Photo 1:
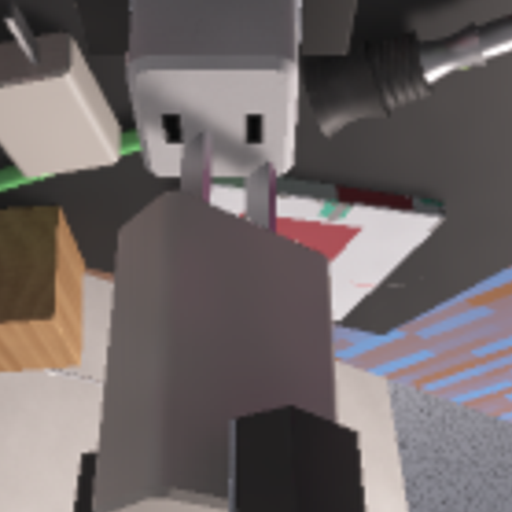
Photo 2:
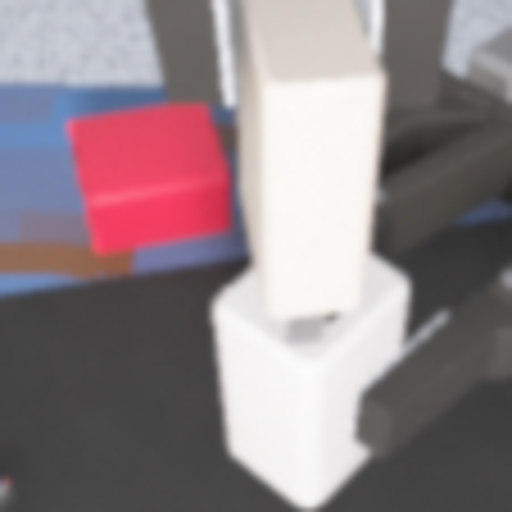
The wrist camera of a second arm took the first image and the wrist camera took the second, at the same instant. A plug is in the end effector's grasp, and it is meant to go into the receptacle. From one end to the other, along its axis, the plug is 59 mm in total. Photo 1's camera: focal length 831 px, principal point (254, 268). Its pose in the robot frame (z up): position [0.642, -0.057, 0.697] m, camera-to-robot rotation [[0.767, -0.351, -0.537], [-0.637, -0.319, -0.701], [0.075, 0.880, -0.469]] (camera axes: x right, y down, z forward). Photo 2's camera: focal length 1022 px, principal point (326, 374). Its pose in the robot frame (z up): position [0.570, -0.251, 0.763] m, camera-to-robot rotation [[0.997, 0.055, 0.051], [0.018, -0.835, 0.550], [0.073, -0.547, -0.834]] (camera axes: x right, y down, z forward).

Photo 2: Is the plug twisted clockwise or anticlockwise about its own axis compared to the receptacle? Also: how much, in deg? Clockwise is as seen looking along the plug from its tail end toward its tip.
39 degrees clockwise
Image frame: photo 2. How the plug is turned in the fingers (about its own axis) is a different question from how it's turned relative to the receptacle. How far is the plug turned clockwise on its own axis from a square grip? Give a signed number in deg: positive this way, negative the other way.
-12
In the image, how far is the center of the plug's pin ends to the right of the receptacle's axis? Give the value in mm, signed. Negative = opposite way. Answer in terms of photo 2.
-2.4
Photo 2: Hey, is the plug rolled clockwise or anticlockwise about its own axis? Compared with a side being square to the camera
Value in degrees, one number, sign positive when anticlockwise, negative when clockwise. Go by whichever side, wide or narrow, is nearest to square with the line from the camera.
11
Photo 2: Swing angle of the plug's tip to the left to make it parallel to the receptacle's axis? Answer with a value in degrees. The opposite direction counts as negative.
-1
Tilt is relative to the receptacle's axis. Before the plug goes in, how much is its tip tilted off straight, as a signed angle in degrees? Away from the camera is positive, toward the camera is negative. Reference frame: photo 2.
-2°
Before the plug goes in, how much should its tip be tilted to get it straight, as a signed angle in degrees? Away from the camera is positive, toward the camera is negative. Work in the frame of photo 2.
+2°
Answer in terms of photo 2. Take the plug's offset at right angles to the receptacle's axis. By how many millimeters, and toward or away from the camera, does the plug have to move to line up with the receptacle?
6.2 mm away from the camera.
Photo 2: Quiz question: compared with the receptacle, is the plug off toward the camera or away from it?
Toward it
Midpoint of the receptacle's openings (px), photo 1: (213, 129)
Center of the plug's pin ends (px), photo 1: (229, 154)
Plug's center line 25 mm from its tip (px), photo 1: (226, 289)
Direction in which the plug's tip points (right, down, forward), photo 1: [0.00, -0.86, 0.50]
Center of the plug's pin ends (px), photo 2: (297, 314)
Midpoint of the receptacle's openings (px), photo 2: (310, 289)
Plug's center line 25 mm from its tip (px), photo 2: (300, 209)
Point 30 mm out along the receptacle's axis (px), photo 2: (311, 162)
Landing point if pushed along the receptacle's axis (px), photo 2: (297, 316)
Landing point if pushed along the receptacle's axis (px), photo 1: (229, 152)
